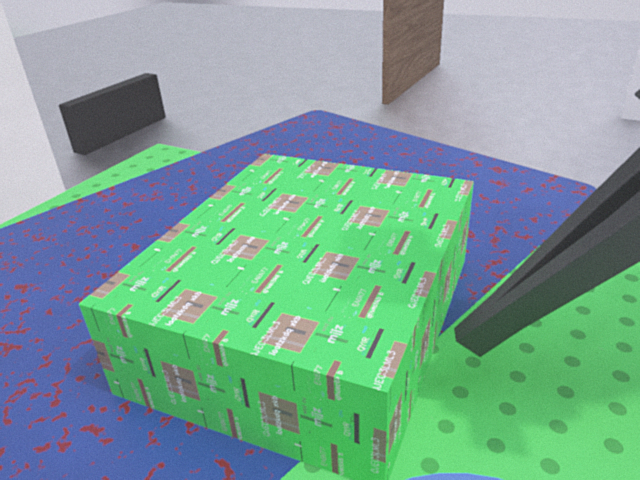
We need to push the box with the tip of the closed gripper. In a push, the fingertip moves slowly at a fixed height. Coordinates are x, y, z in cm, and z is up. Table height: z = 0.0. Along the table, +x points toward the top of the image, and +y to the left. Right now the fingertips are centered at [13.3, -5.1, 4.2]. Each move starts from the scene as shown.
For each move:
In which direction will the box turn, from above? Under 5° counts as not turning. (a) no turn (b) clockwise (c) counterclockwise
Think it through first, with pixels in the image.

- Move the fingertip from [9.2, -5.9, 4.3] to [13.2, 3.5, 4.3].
Center of mass: [308, 278]
Path: [514, 415] to [276, 349]
Looking along the push, its line passes 6.9 cm left of the center of mass.
Pushing on the left turns it clockwise.
Answer: b

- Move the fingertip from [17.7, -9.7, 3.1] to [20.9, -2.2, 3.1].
Center of mass: [308, 278]
Path: [534, 297] to [386, 267]
Looking along the push, its line passes 2.5 cm right of the center of mass.
Pushing on the right turns it counterclockwise.
Answer: c

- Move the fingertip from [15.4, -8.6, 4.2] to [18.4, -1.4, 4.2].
Center of mass: [308, 278]
Path: [531, 310] to [375, 278]
Looking along the push, its line passes 0.2 cm left of the center of mass.
That leaves almost no lever to turn it.
Answer: a

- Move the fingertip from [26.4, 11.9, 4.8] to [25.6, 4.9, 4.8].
Center of mass: [308, 278]
Path: [162, 206] to [268, 207]
Looking along the push, its line passes 5.1 cm left of the center of mass.
Pushing on the left turns it clockwise.
Answer: b

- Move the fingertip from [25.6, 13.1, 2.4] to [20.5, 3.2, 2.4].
Center of mass: [308, 278]
Path: [149, 244] to [294, 283]
Looking along the push, its line passes 0.1 cm right of the center of mass.
That leaves almost no lever to turn it.
Answer: a

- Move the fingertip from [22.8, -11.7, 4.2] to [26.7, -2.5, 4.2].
Center of mass: [308, 278]
Path: [542, 227] to [380, 202]
Looking along the push, its line passes 7.9 cm right of the center of mass.
Pushing on the right turns it counterclockwise.
Answer: c
